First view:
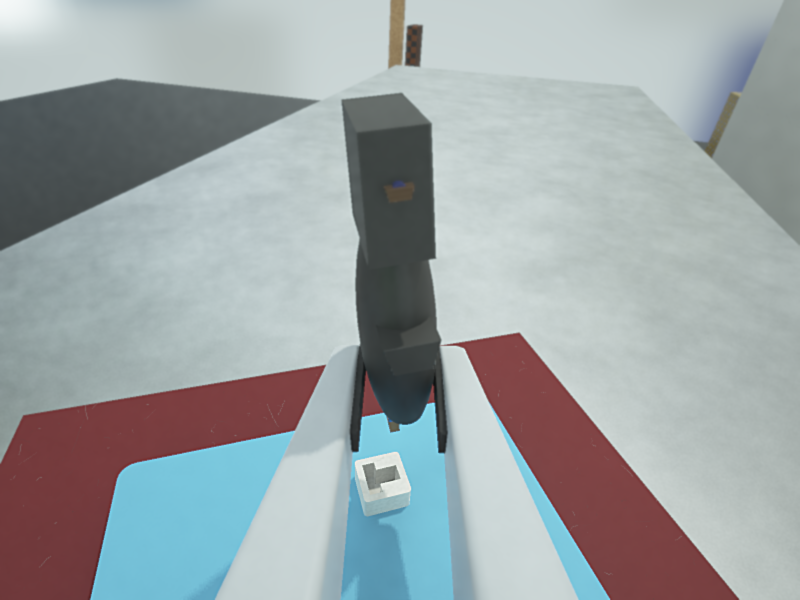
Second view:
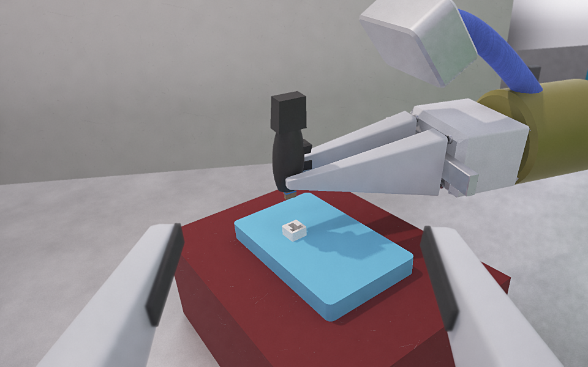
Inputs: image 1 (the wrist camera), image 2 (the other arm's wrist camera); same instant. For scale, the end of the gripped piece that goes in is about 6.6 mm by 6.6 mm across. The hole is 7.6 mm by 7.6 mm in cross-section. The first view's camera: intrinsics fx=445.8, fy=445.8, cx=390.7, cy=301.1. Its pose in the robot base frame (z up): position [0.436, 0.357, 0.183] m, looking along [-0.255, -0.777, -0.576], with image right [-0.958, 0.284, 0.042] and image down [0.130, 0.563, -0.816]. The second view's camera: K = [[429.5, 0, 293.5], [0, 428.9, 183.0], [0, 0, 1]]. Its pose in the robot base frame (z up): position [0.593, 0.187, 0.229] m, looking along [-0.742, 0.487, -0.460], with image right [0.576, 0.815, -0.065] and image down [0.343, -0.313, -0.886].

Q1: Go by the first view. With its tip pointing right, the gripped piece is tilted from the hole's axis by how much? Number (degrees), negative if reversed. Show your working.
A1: Tip at (403, 416)
50 mm back along its center line: (386, 179)
If it were straight, that would be at (424, 173)
The difference has a component of 36.6 px left
At about 7.4 px/mm, that's 36.6 / 7.4 = 4.9 mm
Its top leans asin(4.9 / 50) = 6° that way, so its tip points right
Answer: 6
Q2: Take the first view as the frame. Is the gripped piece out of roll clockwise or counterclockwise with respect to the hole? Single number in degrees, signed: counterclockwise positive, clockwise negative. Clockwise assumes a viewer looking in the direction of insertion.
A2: -5
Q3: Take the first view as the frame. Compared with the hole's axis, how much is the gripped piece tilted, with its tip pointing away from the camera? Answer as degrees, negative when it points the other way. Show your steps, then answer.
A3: If it were straight, the gripped piece would be seen about 40° from end-on
It's seen about 38° from end-on
Its top leans 40 - 38 = 2° towards the camera, so its tip points away from the camera
Answer: 2
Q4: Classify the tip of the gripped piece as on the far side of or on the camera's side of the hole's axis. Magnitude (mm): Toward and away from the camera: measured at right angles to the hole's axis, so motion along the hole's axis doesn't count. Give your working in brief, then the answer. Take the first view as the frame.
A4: The first view: tip at (403, 416), hole at (382, 475)
The second view: tip at (288, 195), hole at (294, 226)
Let g be the gap along the axis, d the offset away from the first view's camera, and s the offset to the right in the first view
s ≈ 3.5 mm
In the first view it looks 11.3 mm out along the axis: 0.55 g + 0.83 d - 0.02 s = 11.3
In the second view it looks 17.5 mm out along the axis: 0.84 g - 0.12 d + 0.53 s = 17.5
Solving: g = 18.8 mm, d = 1.2 mm
Answer: far side, 1.2 mm
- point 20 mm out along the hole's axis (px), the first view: (385, 416)
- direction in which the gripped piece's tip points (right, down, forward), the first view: [0.06, 0.79, 0.61]
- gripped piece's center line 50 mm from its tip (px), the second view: (288, 112)
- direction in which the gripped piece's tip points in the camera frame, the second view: [-0.01, 0.85, 0.53]
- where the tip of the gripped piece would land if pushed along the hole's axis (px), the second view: (290, 223)
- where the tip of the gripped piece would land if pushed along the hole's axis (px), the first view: (398, 472)
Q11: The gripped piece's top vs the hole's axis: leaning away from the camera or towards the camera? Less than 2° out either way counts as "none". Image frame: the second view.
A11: towards
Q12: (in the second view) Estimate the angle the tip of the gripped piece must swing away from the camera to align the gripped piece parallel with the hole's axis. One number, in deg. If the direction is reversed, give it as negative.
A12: -5
